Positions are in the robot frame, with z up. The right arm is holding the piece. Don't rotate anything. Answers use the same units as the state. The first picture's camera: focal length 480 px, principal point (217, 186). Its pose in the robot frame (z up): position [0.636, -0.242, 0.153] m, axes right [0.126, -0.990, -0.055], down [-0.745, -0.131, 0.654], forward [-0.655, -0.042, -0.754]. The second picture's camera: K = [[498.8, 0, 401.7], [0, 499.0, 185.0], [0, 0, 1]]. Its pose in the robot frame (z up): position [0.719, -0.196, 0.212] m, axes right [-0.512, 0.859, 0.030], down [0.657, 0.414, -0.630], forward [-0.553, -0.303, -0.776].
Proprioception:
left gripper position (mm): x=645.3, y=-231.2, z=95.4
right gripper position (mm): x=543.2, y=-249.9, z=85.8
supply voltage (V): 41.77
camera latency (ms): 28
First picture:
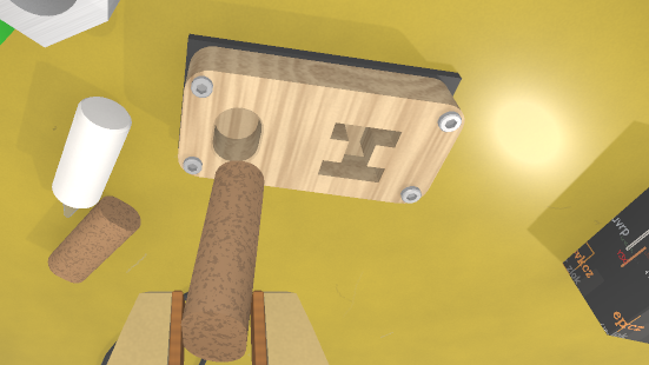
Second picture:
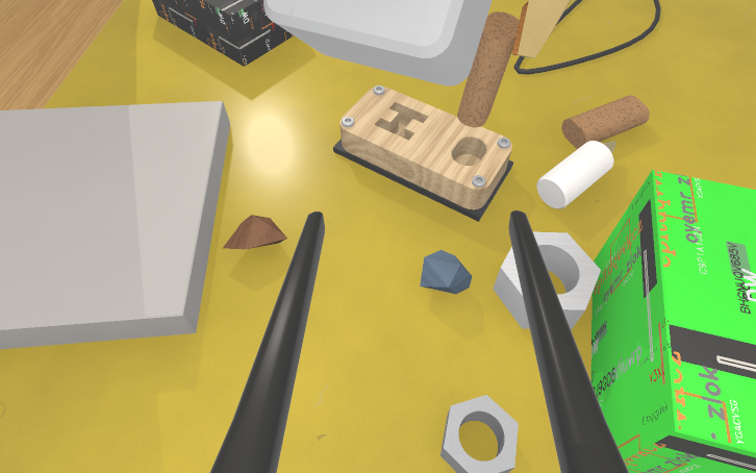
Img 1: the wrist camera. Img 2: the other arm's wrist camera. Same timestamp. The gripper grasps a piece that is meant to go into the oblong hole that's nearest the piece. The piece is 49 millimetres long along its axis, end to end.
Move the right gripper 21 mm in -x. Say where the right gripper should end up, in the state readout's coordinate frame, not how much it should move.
x=522.2, y=-249.9, z=85.8

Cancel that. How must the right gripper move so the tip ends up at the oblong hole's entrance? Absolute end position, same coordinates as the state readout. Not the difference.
x=542.4, y=-248.7, z=59.5
